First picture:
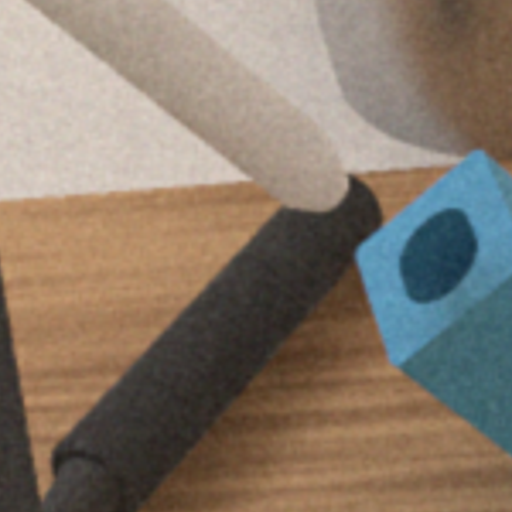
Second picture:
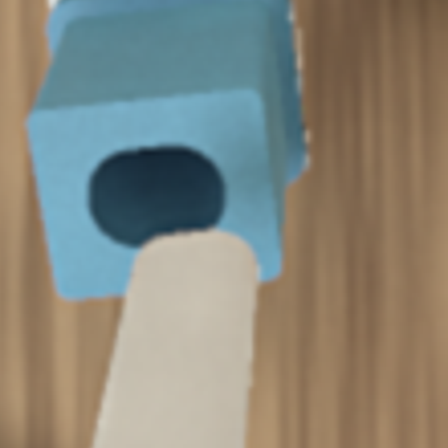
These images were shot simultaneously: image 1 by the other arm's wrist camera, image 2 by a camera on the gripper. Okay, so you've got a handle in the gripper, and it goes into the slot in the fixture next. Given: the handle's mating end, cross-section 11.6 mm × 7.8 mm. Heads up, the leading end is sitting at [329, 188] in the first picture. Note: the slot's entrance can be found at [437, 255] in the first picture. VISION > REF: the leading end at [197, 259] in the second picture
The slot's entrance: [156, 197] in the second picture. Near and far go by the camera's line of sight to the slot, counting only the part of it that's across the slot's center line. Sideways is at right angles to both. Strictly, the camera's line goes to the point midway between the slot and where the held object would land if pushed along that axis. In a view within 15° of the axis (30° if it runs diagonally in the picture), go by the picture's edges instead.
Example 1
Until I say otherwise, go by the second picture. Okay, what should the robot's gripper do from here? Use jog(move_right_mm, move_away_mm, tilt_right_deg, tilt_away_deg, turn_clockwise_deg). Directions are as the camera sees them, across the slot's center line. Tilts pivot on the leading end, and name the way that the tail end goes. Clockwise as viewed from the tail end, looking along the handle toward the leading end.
jog(-4.9, 1.6, 0, 0, 1)
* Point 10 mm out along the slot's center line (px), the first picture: [378, 207]
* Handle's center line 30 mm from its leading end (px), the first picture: [133, 29]
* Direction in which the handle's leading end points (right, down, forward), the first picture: [0.76, 0.53, 0.39]
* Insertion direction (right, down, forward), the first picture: [0.76, 0.53, 0.39]
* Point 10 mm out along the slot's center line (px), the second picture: [149, 230]
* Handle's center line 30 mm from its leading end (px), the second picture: [178, 387]
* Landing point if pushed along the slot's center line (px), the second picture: [207, 192]
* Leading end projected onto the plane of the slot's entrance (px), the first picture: [446, 282]
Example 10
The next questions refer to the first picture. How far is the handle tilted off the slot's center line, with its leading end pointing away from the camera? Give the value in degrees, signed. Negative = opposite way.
0
